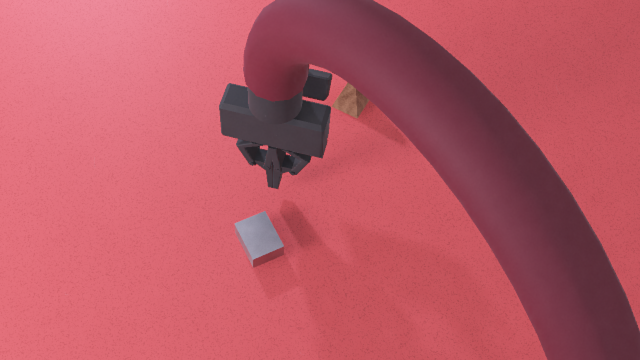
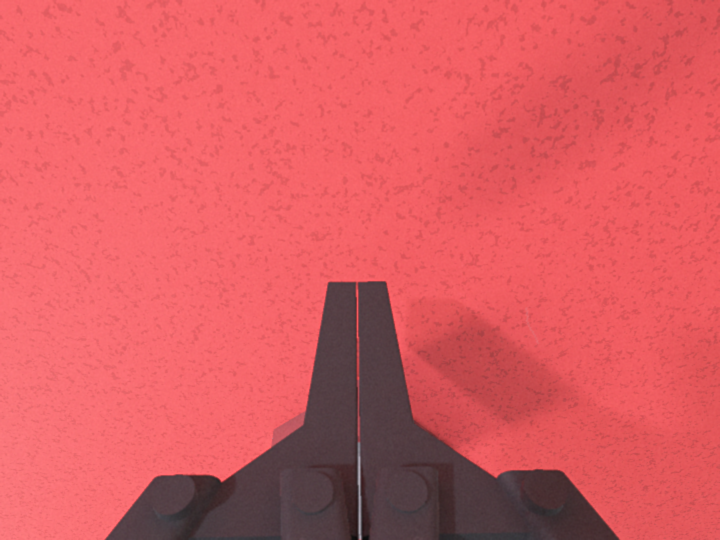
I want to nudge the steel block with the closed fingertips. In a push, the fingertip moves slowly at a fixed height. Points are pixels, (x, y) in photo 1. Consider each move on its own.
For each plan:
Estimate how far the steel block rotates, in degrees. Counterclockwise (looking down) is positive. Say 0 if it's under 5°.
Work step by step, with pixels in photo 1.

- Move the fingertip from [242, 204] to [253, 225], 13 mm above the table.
Center of mass: [259, 239]
The line of the push goes through the center of mass.
That leaves almost no lever to turn it.
Answer: 0

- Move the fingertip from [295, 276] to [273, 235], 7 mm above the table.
Center of mass: [259, 239]
Looking along the push, its line passes 15 mm right of the center of mass.
Pushing on the right turns it counterclockwise.
Answer: 41

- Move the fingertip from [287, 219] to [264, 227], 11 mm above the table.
Center of mass: [259, 239]
Looking along the push, its line passes 10 mm right of the center of mass.
Pushing on the right turns it counterclockwise.
Answer: 22

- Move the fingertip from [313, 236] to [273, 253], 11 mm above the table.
Center of mass: [259, 239]
Looking along the push, its line passes 21 mm left of the center of mass.
Pushing on the left turns it clockwise.
Answer: -28

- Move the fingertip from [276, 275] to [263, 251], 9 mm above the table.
Center of mass: [259, 239]
Looking along the push, its line passes 1 mm left of the center of mass.
That leaves almost no lever to turn it.
Answer: 0

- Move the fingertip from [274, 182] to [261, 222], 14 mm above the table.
Center of mass: [259, 239]
Looking along the push, its line passes 2 mm right of the center of mass.
That leaves almost no lever to turn it.
Answer: 0

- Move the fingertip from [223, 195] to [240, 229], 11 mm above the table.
Center of mass: [259, 239]
Looking along the push, its line passes 12 mm right of the center of mass.
Pushing on the right turns it counterclockwise.
Answer: 16

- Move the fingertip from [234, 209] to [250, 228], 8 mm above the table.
Center of mass: [259, 239]
The line of the push goes through the center of mass.
That leaves almost no lever to turn it.
Answer: 0
